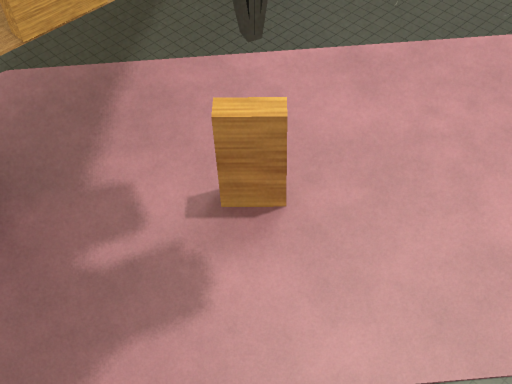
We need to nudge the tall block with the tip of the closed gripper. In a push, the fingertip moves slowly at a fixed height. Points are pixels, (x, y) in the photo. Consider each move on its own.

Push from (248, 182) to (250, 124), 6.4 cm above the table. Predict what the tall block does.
It starts to tip over.

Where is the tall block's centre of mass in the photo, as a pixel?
(252, 155)

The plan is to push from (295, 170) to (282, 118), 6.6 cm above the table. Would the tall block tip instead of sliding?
Yes.
